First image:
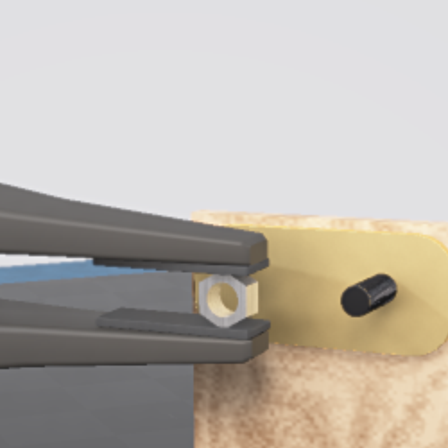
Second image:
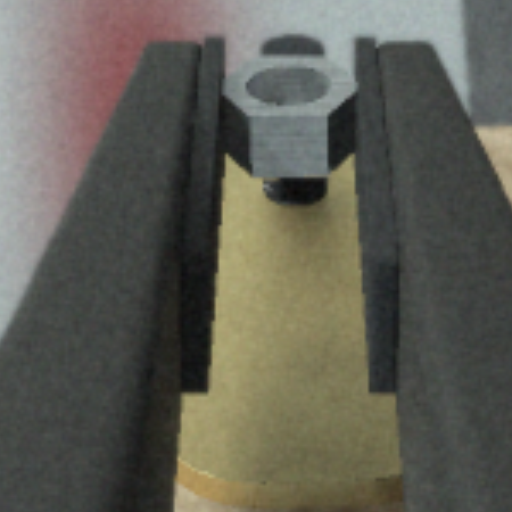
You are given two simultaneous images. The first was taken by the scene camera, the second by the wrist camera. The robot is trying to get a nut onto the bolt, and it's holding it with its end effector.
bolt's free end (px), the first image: (355, 301)
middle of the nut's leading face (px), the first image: (235, 294)
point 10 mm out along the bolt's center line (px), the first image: (339, 309)
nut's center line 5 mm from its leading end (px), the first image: (225, 298)
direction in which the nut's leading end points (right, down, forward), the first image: [0.49, -0.29, 0.82]
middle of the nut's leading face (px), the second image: (290, 146)
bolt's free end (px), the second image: (291, 47)
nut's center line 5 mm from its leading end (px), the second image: (289, 101)
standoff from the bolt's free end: 3.1 mm
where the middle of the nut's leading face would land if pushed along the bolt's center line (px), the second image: (291, 175)
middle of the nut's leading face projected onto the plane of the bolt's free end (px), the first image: (240, 292)
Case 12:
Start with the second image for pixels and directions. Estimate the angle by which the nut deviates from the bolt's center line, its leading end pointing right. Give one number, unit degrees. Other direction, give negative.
0
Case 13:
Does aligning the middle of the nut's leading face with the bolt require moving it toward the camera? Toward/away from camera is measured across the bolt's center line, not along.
no
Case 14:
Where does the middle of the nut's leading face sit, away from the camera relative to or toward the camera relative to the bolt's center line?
toward
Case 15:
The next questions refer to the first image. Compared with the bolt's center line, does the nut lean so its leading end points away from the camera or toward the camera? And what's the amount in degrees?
toward, 1°
